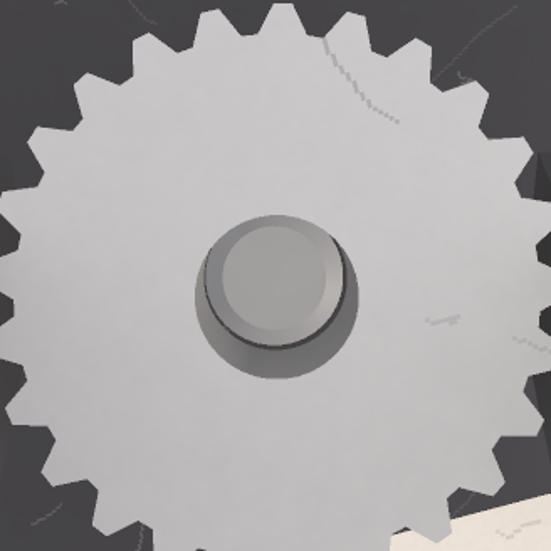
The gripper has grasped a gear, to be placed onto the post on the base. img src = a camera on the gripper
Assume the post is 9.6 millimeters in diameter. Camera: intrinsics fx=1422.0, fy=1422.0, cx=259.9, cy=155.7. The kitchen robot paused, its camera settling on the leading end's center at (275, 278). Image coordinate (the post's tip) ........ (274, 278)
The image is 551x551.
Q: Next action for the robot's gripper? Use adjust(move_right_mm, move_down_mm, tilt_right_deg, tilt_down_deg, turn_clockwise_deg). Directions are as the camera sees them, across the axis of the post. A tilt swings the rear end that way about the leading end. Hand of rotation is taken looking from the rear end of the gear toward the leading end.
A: adjust(-0.1, 0.0, 0, 0, 0)
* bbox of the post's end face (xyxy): [222, 226, 325, 329]
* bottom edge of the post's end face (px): (274, 329)
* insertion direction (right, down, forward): [0.01, -0.01, 1.00]
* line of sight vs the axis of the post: 5°
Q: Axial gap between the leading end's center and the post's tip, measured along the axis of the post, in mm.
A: Unclear from nearly end-on: about 0 to 6 mm. A side view would settle it.
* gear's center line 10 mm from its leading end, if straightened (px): (275, 293)
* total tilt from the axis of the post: 0°
